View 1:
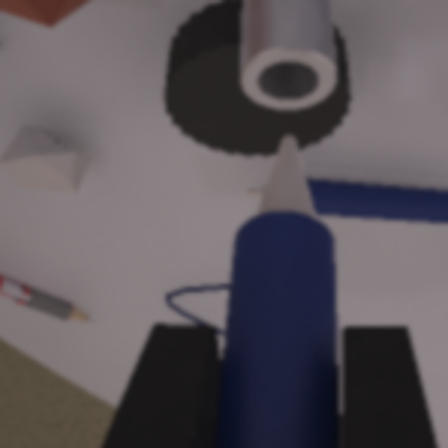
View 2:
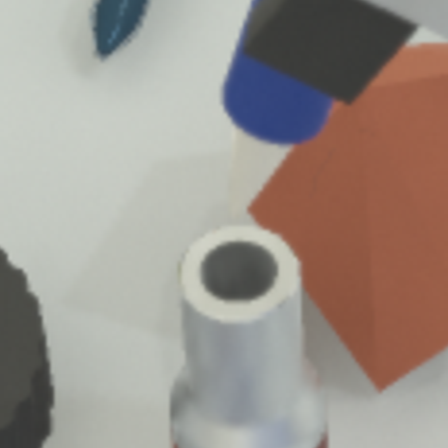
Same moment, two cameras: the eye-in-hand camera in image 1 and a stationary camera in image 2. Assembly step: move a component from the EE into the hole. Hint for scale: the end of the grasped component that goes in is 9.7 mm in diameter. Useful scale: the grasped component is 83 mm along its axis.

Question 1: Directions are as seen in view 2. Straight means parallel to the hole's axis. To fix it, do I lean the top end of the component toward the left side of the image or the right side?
Left side
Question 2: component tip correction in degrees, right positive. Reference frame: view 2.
15
